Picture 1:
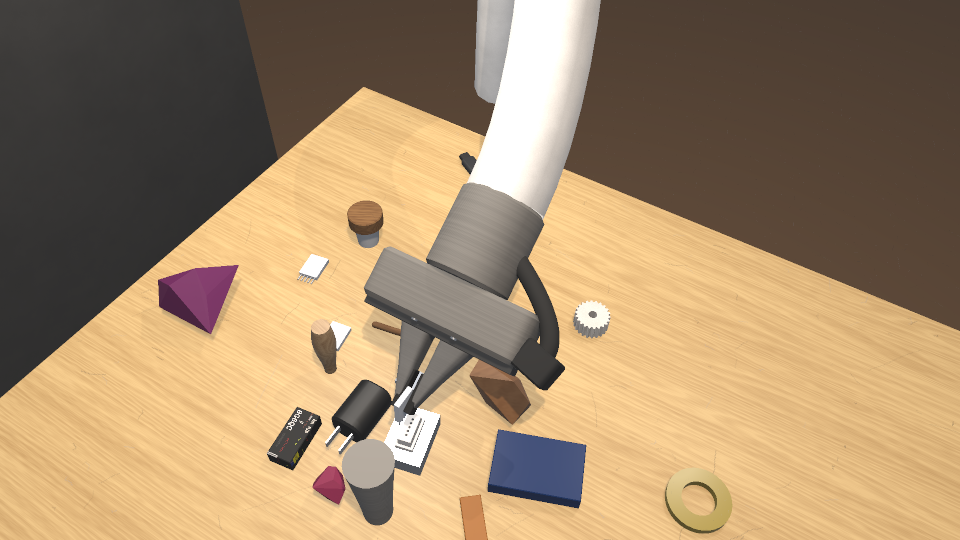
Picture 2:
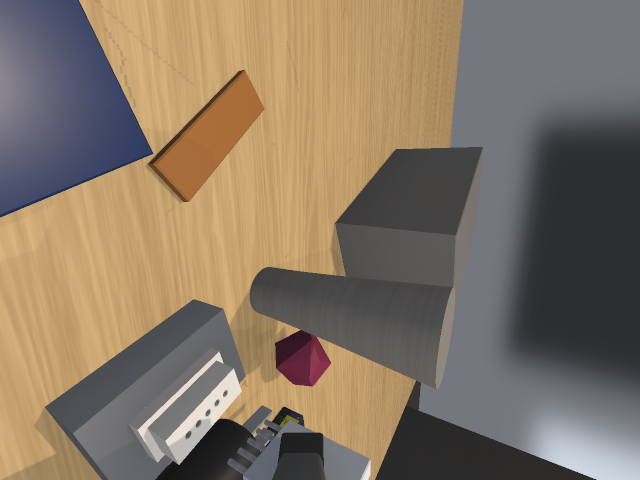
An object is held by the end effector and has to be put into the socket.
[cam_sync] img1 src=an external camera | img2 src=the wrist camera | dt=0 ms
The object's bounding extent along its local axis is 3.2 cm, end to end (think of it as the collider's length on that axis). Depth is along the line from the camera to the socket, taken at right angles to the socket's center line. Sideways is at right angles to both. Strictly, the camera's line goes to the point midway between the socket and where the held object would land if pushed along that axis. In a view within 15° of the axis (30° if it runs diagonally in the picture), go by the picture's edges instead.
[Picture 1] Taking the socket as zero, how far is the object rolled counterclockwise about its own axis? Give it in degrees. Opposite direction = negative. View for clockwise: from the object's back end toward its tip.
-13
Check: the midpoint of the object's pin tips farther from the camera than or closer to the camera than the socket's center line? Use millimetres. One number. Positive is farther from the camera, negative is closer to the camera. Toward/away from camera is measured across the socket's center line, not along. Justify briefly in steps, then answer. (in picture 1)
Picture 1: tip at (404, 417), socket at (409, 427)
Picture 2: tip at (248, 440), socket at (208, 412)
Let g be the gap along the axis, d the offset away from picture 1's camera, and s the offset to the right in picture 1
s ≈ -2.9 mm
In picture 1 it looks 7.7 mm out along the axis: 0.47 g + 0.88 d = 7.7
In picture 2 it looks 13.3 mm out along the axis: 0.79 g + 0.07 d - 0.61 s = 13.3
Solving: g = 14.5 mm, d = 1.0 mm
Answer: 1.0
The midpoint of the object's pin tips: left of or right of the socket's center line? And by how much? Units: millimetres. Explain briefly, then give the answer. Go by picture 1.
Tip at (404, 417), socket at (409, 427)
Gap along the axis ≈ 14.6 mm
Pushed straight in, it lands at (405, 426)
Its miss has a component of 3.7 px left
Scale that way ≈ 1.29 px/mm
Offset = 3.7 / 1.29 = 2.9 mm
Answer: Left, 2.9 mm
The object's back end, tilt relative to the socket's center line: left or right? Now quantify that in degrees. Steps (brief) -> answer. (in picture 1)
Tip at (404, 417)
30 mm back along its center line: (403, 397)
If it were straight, that would be at (402, 397)
The difference has a component of 0.9 px right
At about 1.37 px/mm, that's 0.9 / 1.37 = 0.7 mm
Its back end leans asin(0.7 / 30) = 1° that way, so its tip points left
Answer: Right, 1°
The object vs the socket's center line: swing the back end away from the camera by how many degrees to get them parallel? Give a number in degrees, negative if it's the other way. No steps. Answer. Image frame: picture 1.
1
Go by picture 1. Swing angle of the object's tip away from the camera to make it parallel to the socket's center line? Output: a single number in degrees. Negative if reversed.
-1
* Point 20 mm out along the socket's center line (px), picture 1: (408, 414)
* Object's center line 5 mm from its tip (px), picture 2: (262, 448)
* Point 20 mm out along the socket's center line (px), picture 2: (260, 443)
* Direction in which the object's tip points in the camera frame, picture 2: [-0.86, -0.10, 0.51]
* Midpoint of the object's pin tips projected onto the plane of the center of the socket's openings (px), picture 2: (212, 418)
